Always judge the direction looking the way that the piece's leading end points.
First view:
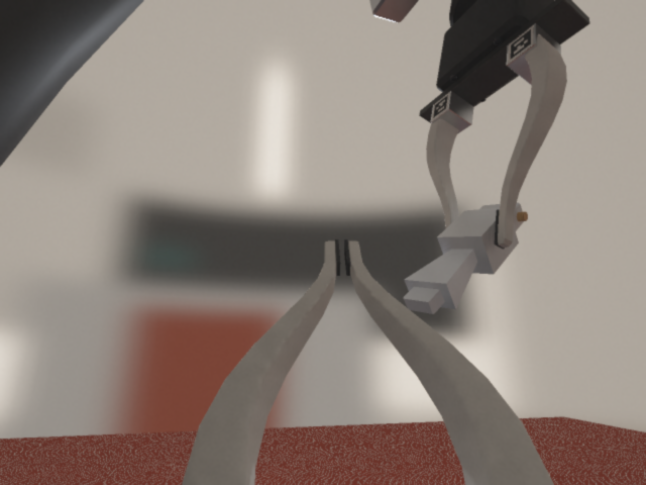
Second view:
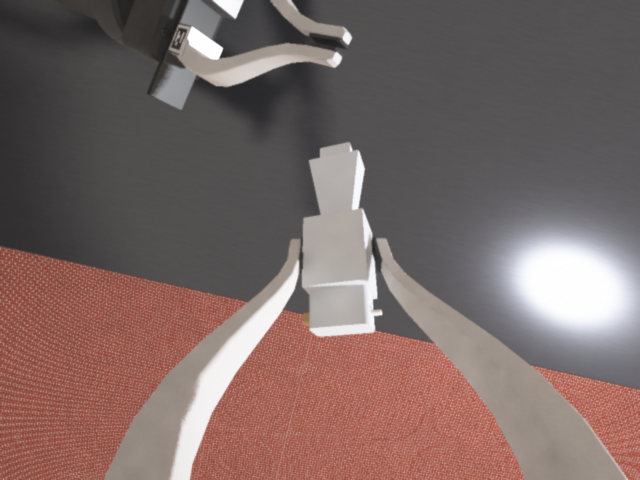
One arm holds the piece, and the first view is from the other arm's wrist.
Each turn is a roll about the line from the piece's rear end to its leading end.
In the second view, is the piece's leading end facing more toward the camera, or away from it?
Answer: away

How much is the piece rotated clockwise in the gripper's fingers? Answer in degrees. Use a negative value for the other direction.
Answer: -17

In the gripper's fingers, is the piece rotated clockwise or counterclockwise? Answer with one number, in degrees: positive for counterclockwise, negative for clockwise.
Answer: 17
